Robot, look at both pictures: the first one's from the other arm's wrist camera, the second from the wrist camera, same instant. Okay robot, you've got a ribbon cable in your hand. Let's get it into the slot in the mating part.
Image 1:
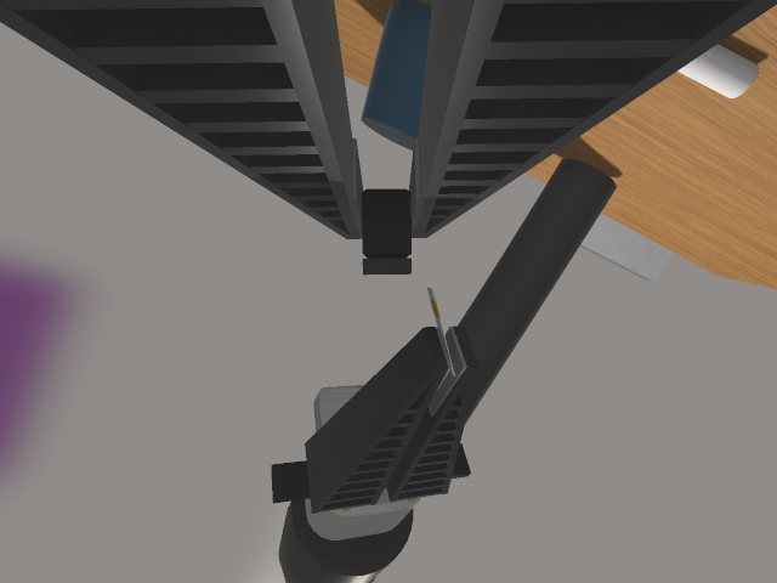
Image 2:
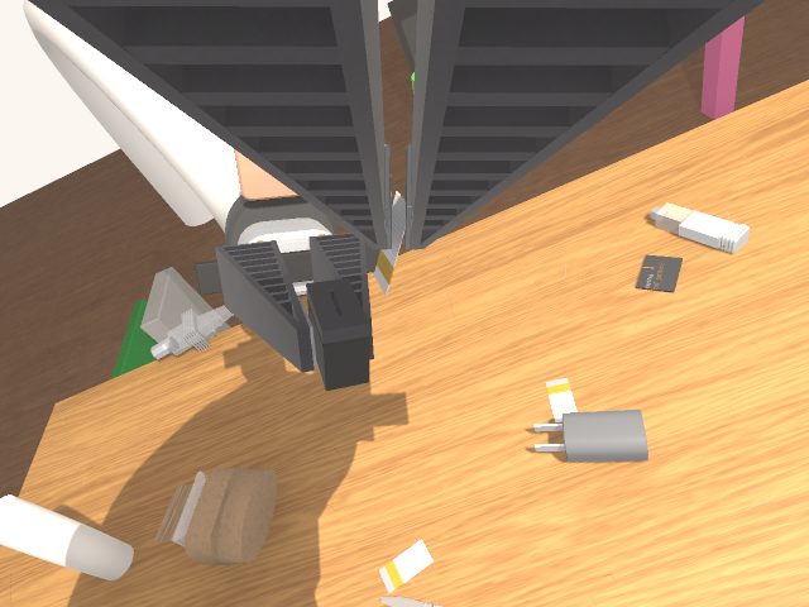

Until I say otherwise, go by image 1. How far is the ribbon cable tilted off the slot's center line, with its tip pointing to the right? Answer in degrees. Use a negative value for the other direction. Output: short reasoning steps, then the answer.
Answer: Tip at [429, 288]
30 mm back along its center line: [451, 372]
If it were straight, that would be at [430, 374]
The difference has a component of 21.2 px to the right
At about 2.89 px/mm, that's 21.2 / 2.89 = 7.3 mm
Its rear end leans asin(7.3 / 30) = 14° that way, so its tip points to the left
So: -14
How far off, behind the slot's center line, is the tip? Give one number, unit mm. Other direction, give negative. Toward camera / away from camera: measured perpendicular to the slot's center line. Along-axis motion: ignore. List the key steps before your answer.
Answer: Image 1: tip at [429, 288], slot at [387, 272]
Image 2: tip at [379, 285], slot at [336, 302]
Let g be the gap along the axis, d the offset away from image 1's camera, and s the offset to the right in image 1
s ≈ 14.4 mm
In image 1 it looks 5.5 mm out along the axis: 1.0 g - 0.03 d = 5.5
In image 2 it looks 5.1 mm out along the axis: 0.84 g - 0.53 d + 0.13 s = 5.1
Solving: g = 5.6 mm, d = 2.8 mm
So: 2.8
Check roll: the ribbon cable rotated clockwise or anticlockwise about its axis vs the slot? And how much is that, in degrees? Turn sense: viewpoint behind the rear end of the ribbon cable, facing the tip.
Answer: clockwise, 1°
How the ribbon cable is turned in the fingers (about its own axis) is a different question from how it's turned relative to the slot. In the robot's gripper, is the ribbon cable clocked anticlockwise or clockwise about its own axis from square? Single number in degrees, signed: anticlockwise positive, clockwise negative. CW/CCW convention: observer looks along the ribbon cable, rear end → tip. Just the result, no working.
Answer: 18
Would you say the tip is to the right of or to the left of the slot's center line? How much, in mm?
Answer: right, 14.4 mm
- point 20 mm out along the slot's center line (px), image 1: [388, 331]
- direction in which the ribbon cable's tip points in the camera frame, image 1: [-0.26, -0.97, -0.04]
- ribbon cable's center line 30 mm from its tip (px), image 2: [403, 198]
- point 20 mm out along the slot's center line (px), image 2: [334, 248]
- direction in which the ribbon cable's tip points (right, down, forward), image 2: [-0.26, 0.86, 0.44]
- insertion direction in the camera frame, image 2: [-0.04, 0.83, 0.55]
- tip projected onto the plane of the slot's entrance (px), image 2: [379, 299]
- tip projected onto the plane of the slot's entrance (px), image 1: [429, 272]
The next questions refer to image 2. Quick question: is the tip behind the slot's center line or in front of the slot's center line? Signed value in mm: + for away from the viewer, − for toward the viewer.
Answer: 1.7
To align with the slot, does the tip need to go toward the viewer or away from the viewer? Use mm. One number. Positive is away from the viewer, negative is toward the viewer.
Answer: -1.7
